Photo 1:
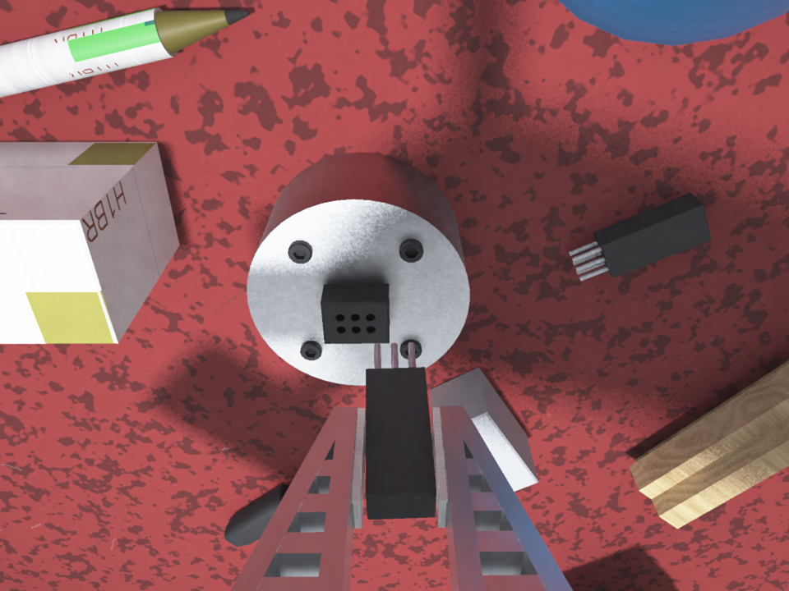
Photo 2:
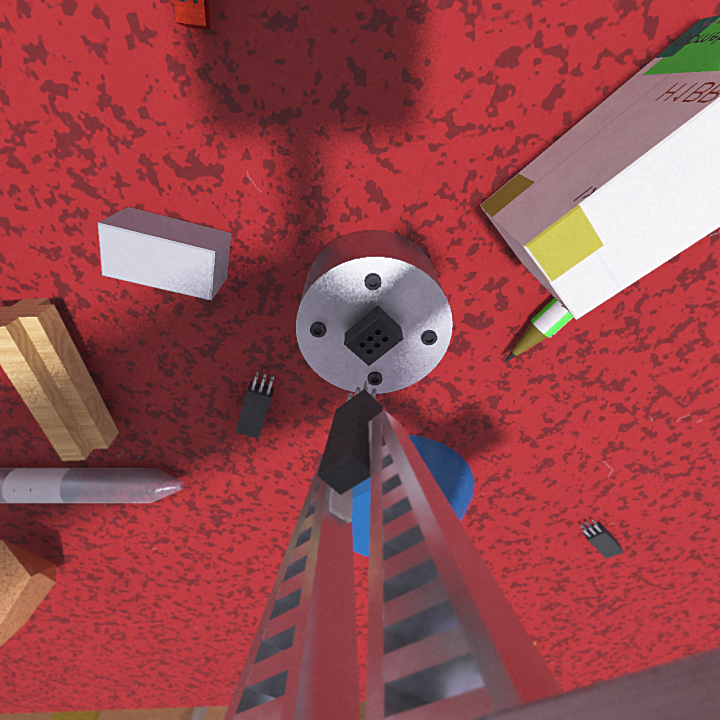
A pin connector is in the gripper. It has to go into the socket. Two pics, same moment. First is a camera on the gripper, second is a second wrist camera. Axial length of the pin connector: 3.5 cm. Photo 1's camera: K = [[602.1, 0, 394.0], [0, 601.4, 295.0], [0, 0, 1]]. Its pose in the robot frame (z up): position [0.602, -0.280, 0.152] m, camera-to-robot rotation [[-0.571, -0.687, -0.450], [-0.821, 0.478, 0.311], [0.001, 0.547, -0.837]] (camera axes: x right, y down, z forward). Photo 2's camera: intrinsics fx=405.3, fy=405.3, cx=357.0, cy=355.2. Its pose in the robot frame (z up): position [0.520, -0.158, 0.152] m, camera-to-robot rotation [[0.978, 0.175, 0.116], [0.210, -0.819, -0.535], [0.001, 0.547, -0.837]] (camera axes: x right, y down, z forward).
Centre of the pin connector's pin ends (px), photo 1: (394, 350)
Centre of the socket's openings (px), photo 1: (355, 324)
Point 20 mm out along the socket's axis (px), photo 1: (350, 381)
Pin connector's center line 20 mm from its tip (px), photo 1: (397, 430)
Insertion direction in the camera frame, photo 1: [0.00, -0.55, 0.84]
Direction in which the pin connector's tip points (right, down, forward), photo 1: [-0.03, -0.66, 0.75]
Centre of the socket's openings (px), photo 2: (373, 342)
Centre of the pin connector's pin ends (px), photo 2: (362, 392)
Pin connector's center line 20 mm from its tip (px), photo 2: (354, 433)
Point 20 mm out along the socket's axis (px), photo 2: (376, 378)
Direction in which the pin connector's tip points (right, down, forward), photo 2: [0.12, -0.47, 0.87]
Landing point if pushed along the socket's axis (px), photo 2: (361, 365)
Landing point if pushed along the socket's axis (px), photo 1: (394, 310)
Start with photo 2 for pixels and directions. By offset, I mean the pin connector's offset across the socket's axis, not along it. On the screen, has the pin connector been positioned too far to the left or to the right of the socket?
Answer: It has been positioned too far to the left.
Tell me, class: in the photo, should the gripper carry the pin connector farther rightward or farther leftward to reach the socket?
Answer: It should carry it farther rightward.
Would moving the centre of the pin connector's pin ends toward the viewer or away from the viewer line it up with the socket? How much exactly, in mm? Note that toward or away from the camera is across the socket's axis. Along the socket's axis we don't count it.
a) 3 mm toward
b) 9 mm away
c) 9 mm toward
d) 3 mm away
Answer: c
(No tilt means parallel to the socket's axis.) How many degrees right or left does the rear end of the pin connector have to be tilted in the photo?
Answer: 7° right.
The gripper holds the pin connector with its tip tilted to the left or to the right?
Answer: The tip is tilted to the right.
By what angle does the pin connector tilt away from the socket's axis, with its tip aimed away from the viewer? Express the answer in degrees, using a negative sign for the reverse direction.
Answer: 5
